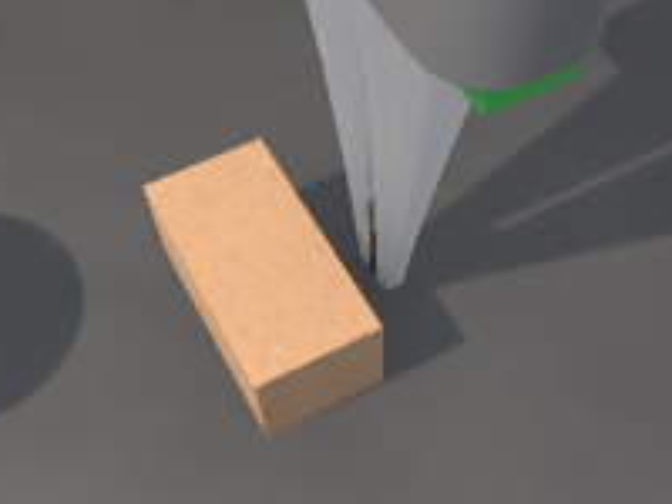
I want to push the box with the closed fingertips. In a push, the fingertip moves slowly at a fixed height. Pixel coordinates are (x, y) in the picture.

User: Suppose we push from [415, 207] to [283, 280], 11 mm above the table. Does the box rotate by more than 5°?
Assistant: No
